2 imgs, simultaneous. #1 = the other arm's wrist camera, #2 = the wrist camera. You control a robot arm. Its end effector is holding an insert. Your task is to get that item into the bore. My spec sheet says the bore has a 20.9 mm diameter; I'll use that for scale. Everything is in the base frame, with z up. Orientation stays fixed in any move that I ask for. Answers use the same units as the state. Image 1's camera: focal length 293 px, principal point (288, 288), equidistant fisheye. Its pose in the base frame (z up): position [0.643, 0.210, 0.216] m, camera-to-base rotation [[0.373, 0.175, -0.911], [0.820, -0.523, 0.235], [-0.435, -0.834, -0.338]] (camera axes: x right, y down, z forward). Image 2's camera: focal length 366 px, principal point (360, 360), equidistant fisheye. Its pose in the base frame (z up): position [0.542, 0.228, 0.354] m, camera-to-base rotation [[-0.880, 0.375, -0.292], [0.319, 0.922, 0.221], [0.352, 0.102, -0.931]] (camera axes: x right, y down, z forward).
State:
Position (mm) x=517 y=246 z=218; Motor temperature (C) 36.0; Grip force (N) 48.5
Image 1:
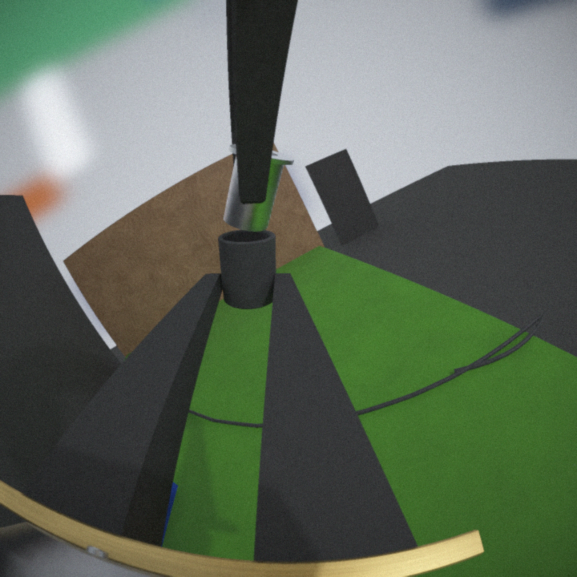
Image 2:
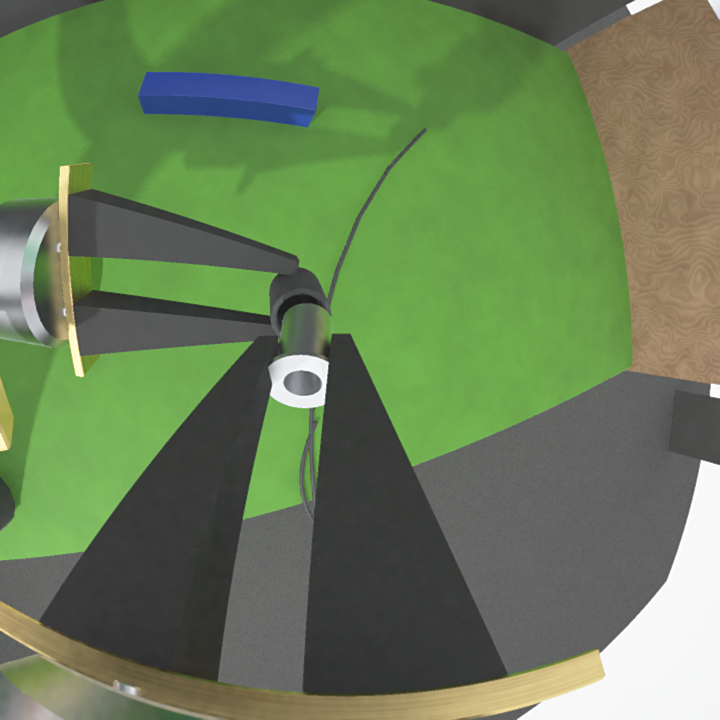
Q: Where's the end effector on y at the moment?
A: 246 mm
